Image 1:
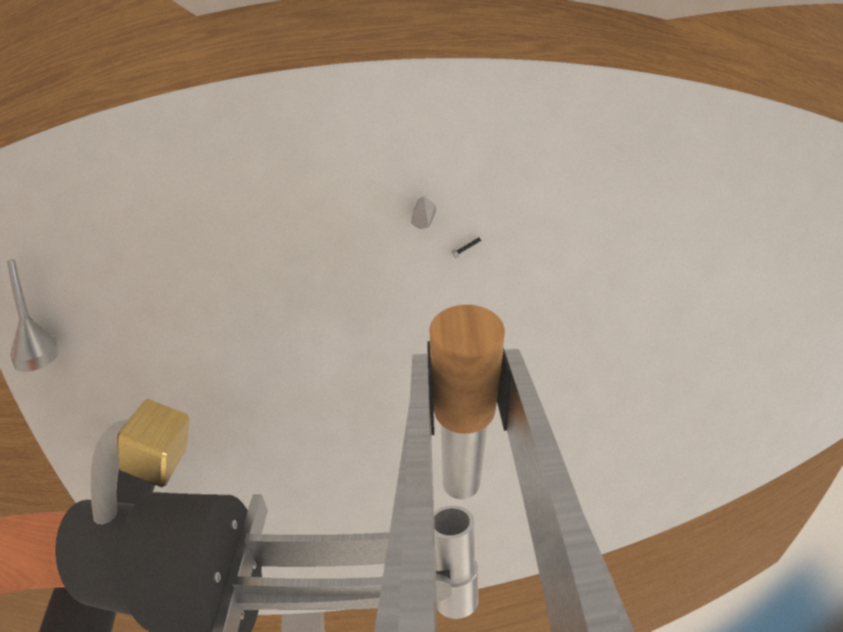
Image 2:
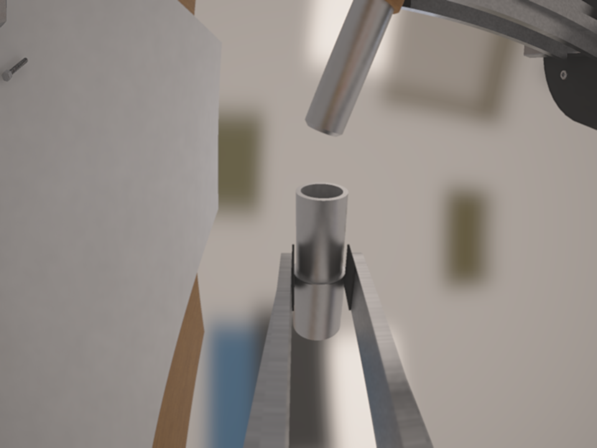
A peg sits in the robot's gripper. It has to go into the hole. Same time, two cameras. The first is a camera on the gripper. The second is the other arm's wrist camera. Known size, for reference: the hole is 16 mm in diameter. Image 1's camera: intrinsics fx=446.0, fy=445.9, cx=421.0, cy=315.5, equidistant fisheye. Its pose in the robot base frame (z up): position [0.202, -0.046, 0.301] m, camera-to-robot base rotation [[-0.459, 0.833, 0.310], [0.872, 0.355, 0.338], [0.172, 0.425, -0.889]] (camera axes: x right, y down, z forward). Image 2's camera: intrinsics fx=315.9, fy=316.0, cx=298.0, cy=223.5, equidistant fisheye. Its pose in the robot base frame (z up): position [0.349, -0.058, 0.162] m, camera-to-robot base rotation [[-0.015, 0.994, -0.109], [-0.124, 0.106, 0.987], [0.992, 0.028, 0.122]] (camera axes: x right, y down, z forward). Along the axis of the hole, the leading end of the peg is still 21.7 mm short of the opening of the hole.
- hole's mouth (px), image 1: (451, 521)
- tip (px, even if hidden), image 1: (461, 484)
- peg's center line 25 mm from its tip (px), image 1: (462, 453)
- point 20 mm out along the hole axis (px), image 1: (448, 489)
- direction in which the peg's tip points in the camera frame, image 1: [0.05, 0.74, 0.67]
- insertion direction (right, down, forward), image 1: [0.09, 0.93, 0.37]
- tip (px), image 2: (322, 130)
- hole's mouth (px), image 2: (321, 190)
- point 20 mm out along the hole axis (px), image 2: (323, 137)
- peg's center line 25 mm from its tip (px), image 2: (347, 68)
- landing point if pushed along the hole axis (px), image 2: (320, 186)
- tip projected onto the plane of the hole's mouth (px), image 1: (463, 519)
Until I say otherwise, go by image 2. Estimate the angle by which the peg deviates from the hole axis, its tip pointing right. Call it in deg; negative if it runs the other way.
-20
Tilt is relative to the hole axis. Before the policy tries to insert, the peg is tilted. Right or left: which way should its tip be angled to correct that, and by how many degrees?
Right, 20 degrees
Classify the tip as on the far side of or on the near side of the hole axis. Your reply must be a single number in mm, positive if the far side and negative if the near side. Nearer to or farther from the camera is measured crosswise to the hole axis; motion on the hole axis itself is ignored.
5.1
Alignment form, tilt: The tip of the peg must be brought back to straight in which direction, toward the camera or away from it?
The tip must be brought back 2° away from the camera.
